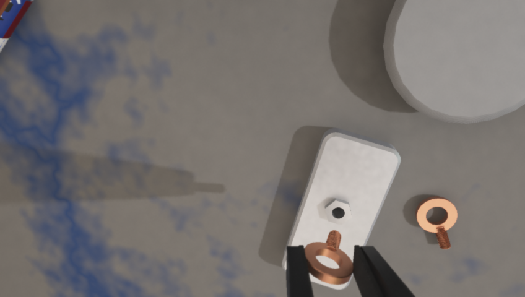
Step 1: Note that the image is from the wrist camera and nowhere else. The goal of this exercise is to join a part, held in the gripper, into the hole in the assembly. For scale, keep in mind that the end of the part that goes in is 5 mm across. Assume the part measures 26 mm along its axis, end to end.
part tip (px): (335, 235)
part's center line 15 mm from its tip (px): (328, 257)
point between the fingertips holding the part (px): (327, 258)
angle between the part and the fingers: 20 deg
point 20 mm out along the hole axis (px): (340, 236)
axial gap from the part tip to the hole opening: 24 mm
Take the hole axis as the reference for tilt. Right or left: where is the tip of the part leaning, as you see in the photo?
right
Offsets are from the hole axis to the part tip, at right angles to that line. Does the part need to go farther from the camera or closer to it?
Farther from the camera, by 3 mm.
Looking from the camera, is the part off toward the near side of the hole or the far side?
Near side
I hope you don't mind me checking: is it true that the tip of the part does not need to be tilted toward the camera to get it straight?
No
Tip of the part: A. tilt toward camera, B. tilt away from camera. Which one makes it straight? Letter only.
A
